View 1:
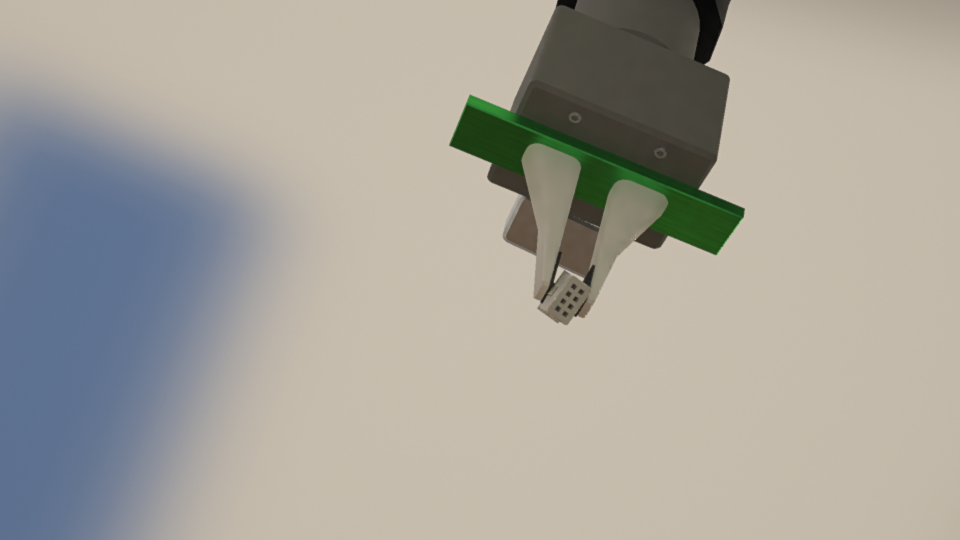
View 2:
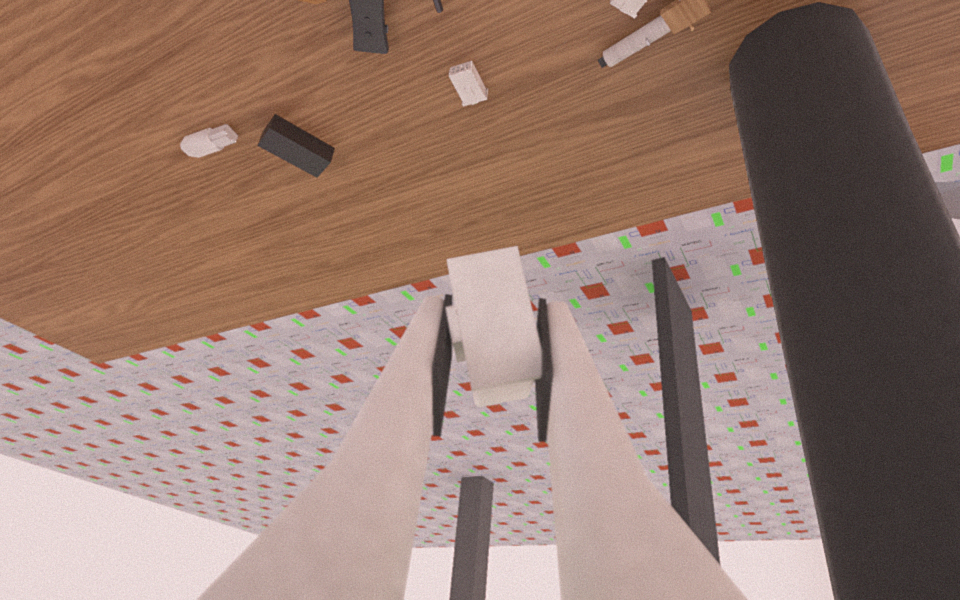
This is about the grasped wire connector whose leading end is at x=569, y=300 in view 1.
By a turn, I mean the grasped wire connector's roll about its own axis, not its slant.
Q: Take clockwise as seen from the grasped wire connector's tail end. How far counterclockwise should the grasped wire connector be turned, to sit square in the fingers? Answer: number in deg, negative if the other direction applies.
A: -14

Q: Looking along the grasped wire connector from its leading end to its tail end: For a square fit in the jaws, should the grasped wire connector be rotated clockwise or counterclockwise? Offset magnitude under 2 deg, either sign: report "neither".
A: Counterclockwise

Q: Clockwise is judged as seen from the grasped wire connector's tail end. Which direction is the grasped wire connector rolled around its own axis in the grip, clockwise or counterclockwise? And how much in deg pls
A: Counterclockwise, 14 deg

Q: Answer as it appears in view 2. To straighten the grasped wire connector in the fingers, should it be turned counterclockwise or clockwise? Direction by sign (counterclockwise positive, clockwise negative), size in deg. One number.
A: -14
